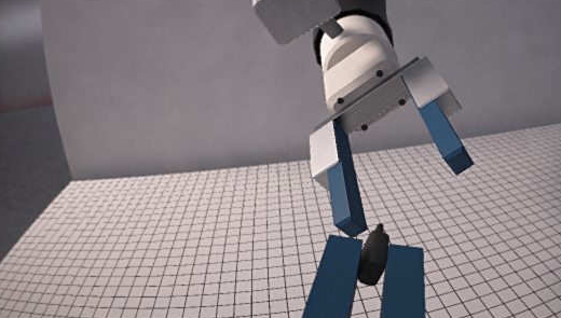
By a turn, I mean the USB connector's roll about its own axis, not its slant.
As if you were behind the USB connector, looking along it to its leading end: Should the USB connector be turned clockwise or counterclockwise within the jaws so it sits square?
Counterclockwise

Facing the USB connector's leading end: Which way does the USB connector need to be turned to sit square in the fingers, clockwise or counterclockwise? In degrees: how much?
Clockwise, 15°

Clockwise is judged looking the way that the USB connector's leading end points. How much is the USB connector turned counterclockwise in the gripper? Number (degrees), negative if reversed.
-15

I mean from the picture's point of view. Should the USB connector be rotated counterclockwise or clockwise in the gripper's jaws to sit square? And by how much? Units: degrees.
Counterclockwise, 15°
